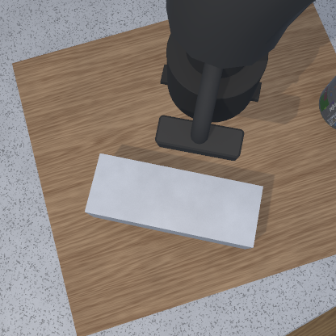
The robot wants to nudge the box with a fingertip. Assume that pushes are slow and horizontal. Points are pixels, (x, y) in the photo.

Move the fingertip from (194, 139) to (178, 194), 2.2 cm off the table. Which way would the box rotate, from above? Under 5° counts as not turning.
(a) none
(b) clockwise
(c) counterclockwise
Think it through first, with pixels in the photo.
In the photo, it goes mostly down.
The center of mass is at (174, 202).
The push's line passes through the center of mass.
Pushing down, through the center of mass, slides it with almost no turn.
Answer: a
